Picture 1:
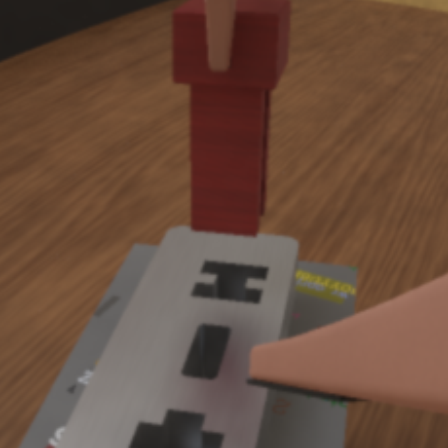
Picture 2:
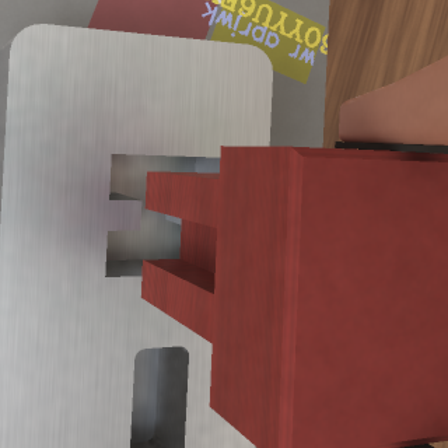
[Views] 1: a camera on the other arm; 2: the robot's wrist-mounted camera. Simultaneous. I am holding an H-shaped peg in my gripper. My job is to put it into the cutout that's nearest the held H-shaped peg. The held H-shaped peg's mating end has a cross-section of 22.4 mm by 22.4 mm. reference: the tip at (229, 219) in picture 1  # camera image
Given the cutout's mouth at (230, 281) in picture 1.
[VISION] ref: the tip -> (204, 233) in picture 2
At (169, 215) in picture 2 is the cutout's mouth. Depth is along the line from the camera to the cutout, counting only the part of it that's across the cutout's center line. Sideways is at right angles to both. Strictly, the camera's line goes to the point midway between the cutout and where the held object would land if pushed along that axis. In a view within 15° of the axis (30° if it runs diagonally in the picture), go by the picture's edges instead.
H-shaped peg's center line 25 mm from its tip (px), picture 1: (231, 152)
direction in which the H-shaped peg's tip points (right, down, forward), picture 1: [-0.05, 0.82, 0.57]
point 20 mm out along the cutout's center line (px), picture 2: (197, 225)
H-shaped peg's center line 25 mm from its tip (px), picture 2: (253, 248)
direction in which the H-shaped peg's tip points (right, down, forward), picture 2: [-0.47, 0.02, 0.88]
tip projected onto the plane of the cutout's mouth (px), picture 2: (166, 220)
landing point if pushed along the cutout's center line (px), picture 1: (228, 282)

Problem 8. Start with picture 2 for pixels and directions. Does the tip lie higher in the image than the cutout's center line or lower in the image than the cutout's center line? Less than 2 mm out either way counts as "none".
none

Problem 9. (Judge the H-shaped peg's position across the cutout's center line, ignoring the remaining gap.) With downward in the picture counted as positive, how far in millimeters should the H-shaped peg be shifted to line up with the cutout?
-1 mm

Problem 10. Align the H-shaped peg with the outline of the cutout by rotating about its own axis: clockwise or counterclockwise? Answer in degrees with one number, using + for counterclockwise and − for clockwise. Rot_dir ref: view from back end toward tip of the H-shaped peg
0

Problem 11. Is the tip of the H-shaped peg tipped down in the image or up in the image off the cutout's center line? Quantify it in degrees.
1° down

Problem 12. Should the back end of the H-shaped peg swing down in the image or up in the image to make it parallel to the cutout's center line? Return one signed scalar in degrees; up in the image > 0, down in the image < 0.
-1

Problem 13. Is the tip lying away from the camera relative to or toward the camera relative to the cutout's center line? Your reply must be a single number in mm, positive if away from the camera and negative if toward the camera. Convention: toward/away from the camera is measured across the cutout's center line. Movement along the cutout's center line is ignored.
0
